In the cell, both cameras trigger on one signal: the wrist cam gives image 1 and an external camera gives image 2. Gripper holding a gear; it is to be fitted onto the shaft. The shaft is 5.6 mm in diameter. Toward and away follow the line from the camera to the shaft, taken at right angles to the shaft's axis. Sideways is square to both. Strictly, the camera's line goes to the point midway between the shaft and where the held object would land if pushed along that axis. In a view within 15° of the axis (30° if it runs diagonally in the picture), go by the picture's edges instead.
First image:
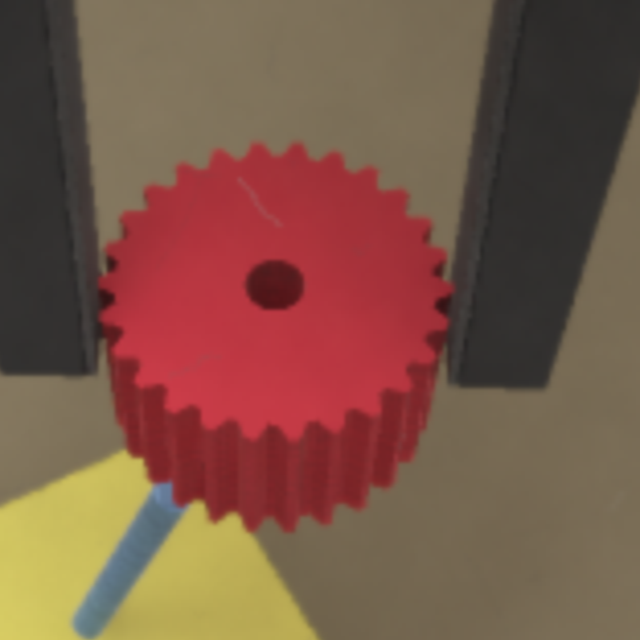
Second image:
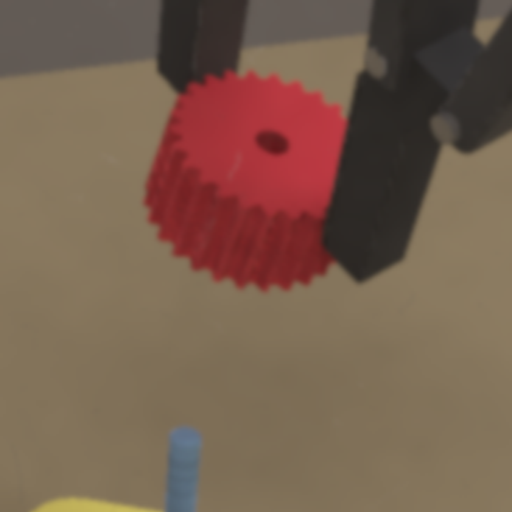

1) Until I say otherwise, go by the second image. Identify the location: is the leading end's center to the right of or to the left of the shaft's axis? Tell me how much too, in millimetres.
7.0 mm right
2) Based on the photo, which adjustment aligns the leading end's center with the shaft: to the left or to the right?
Left
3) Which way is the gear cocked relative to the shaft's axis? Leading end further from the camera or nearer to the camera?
Further
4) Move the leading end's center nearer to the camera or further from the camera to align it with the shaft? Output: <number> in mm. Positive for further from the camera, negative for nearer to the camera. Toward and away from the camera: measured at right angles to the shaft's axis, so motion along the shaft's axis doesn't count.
-5.3
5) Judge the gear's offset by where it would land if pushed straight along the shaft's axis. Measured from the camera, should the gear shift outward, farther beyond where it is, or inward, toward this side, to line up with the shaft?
Inward
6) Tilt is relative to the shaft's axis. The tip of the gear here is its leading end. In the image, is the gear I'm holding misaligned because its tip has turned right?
No
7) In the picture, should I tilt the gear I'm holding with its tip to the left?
No
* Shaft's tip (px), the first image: [174, 492]
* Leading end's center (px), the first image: [271, 391]
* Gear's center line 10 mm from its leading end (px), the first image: [273, 333]
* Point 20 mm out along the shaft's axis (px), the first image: [221, 419]
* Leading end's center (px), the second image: [243, 216]
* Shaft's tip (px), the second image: [185, 433]
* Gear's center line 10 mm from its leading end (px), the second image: [259, 174]
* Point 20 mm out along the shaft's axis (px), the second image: [192, 335]
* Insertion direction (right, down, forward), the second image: [-0.02, 0.87, 0.50]
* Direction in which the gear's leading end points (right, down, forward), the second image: [-0.20, 0.66, 0.73]
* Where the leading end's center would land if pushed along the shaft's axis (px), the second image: [226, 421]
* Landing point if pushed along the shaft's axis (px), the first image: [163, 547]
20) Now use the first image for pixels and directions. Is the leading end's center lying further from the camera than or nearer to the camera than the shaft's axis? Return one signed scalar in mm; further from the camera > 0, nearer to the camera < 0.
-8.2
